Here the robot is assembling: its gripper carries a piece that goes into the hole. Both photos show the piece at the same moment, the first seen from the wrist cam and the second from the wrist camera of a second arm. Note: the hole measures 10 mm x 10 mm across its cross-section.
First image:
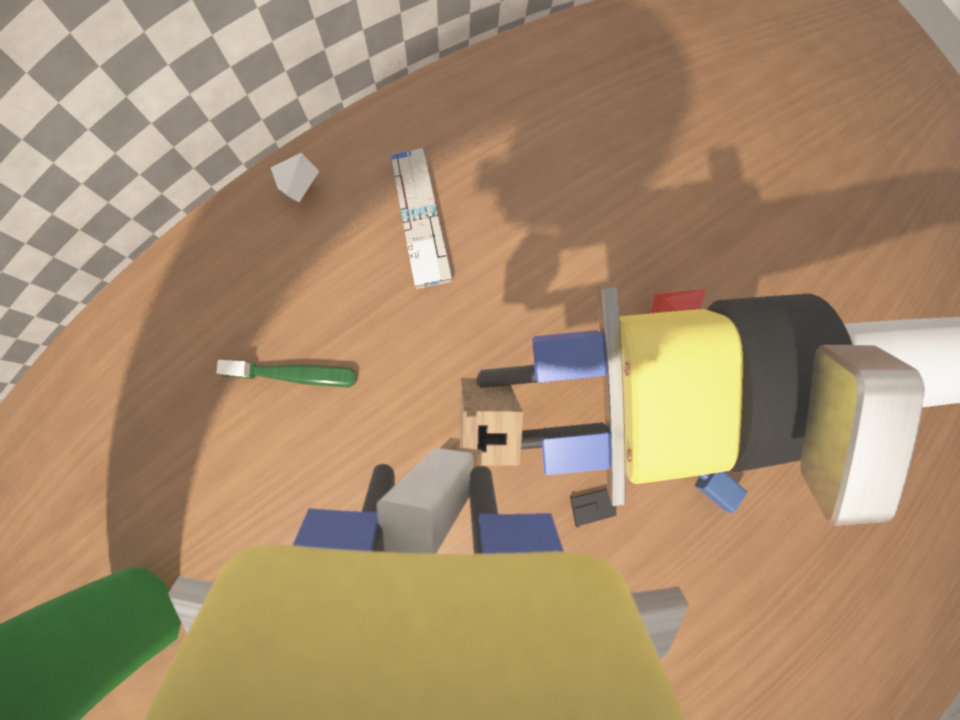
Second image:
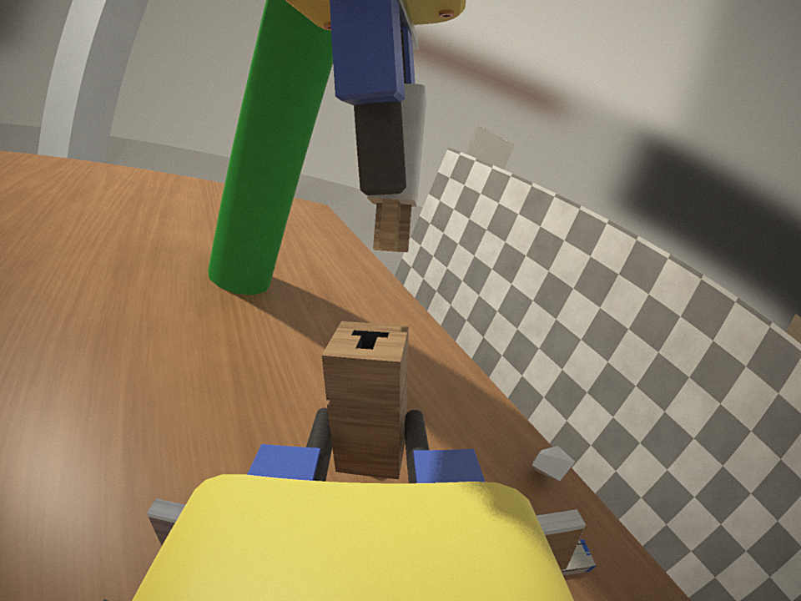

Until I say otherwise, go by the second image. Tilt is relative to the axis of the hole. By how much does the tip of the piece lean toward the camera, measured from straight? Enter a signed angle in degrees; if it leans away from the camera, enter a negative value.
17.4°

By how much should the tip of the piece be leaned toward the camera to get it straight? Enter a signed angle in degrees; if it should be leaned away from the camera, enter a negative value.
-17.4°

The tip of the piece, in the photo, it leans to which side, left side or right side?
left

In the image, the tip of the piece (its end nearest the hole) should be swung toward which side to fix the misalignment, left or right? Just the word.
right

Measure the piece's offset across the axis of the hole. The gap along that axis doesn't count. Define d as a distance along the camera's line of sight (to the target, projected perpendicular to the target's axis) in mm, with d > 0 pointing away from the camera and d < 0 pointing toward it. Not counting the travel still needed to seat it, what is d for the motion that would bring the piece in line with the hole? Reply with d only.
-9.1

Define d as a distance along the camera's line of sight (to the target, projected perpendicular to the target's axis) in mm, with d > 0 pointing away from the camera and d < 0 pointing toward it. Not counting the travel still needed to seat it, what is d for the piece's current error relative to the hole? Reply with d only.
9.1
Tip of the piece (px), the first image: (466, 454)
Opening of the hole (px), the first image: (492, 439)
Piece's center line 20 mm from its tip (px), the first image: (444, 481)
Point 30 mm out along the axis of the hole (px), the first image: (501, 478)
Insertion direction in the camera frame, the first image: [-0.06, -0.22, 0.97]
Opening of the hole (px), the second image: (367, 339)
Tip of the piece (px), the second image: (389, 250)
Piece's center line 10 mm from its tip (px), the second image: (391, 214)
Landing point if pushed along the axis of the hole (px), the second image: (389, 324)
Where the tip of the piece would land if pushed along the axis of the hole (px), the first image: (463, 427)
